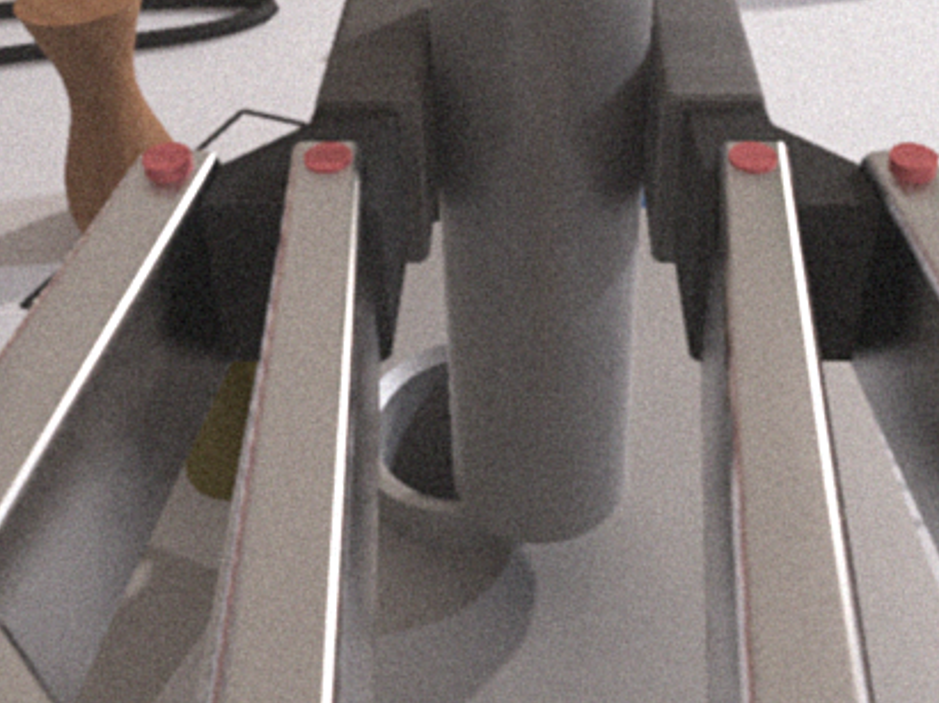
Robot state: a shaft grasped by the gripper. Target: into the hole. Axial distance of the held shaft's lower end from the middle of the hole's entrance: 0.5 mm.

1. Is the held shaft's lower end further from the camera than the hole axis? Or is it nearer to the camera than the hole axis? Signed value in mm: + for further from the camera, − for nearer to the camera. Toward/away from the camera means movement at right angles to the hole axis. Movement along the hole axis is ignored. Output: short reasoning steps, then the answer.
Bottom at [540, 478], hole at [467, 415]
Gap along the axis ≈ 0.5 mm
Pushed straight in, it lands at [540, 481]
Its miss has a component of 71.7 px nearer to the camera
Scale that way ≈ 5.13 px/mm
Offset = 71.7 / 5.13 = 14.0 mm
Answer: -14.0
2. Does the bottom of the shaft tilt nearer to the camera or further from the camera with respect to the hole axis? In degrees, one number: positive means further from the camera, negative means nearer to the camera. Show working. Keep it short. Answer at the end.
Bottom at [540, 478]
50 mm back along its center line: [540, 206]
If it were straight, that would be at [525, 206]
The difference has a component of 0.2 px nearer to the camera
At about 4.89 px/mm, that's 0.2 / 4.89 = 0.0 mm
Its tail end leans asin(0.0 / 50) = 0° that way
Answer: 0
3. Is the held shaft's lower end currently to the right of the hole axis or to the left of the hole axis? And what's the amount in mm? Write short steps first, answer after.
Bottom at [540, 478], hole at [467, 415]
Gap along the axis ≈ 0.5 mm
Pushed straight in, it lands at [540, 481]
Its miss has a component of 67.4 px to the right
Scale that way ≈ 6.62 px/mm
Offset = 67.4 / 6.62 = 10.2 mm
Answer: right, 10.2 mm
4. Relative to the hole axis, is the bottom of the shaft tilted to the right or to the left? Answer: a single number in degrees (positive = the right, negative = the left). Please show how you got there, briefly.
Bottom at [540, 478]
50 mm back along its center line: [540, 206]
If it were straight, that would be at [525, 206]
The difference has a component of 14.5 px to the right
At about 7.99 px/mm, that's 14.5 / 7.99 = 1.8 mm
Its tail end leans asin(1.8 / 50) = 2° that way, so its bottom points to the left
Answer: -2
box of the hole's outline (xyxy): [374, 349, 561, 491]
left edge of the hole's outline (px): [374, 424]
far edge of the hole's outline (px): [465, 349]
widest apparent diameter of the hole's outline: 188 px
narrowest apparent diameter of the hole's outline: 141 px
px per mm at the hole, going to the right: 6.4
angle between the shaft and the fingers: 90 degrees
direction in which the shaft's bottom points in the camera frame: [0.00, 0.85, 0.52]
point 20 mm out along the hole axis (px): [458, 319]
